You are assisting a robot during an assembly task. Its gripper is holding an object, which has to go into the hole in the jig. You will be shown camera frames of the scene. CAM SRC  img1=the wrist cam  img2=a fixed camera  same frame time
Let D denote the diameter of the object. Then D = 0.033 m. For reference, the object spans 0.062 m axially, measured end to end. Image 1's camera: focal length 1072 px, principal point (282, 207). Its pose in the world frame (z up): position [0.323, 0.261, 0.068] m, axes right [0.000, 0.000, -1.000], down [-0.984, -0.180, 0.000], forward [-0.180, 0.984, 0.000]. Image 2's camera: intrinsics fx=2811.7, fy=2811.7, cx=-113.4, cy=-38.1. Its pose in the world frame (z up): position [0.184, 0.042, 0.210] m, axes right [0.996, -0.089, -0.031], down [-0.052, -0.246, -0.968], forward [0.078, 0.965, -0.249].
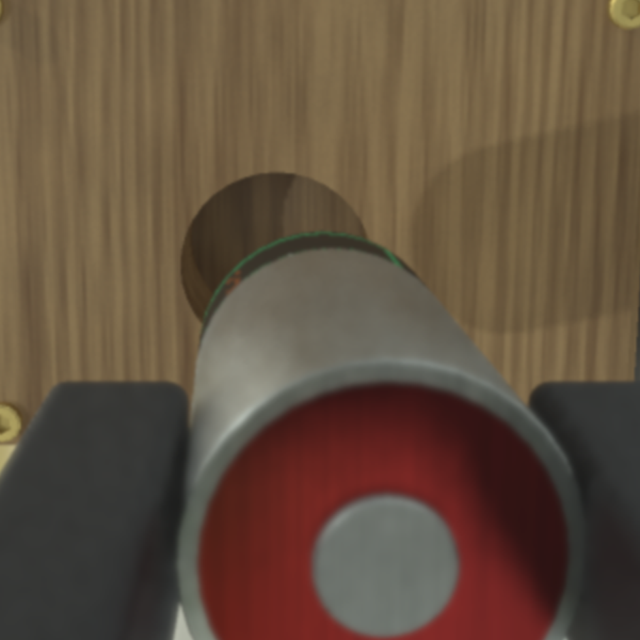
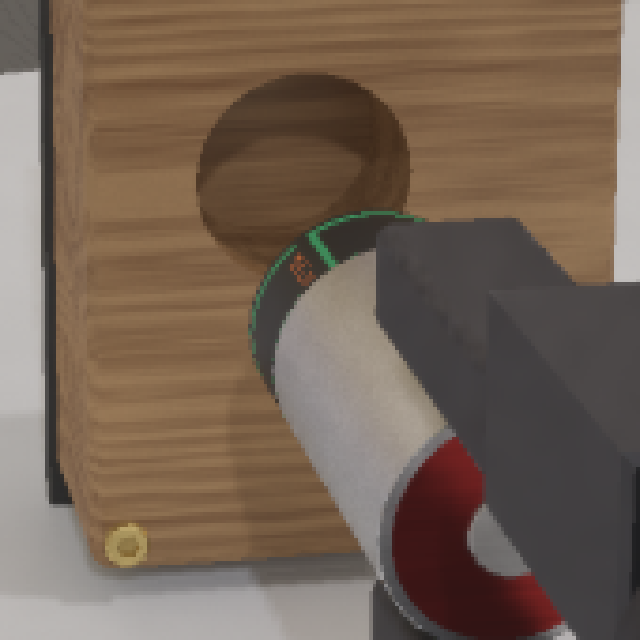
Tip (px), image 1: (321, 350)
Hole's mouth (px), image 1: (276, 267)
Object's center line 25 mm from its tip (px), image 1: (339, 411)
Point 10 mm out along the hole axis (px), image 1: (276, 281)
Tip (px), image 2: (364, 318)
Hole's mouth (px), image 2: (303, 178)
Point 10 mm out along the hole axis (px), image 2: (319, 199)
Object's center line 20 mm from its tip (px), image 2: (407, 380)
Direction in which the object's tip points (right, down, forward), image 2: [-0.13, -0.29, 0.95]
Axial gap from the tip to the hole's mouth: 42.2 mm
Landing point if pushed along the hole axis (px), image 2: (294, 217)
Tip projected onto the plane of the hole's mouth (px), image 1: (312, 275)
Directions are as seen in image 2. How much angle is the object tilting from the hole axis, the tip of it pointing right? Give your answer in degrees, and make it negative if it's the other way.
-2.3
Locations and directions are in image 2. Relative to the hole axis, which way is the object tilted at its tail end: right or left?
Right
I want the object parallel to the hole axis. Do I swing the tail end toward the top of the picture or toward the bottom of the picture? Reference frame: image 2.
Up
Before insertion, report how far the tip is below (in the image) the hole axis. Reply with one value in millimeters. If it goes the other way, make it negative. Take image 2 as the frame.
6.3
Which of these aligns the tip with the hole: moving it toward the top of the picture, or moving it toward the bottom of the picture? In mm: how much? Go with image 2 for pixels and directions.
6.3 mm up
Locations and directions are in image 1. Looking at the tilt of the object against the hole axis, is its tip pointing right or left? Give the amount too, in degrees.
2.7° left
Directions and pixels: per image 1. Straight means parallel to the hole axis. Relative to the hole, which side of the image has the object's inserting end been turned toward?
Left
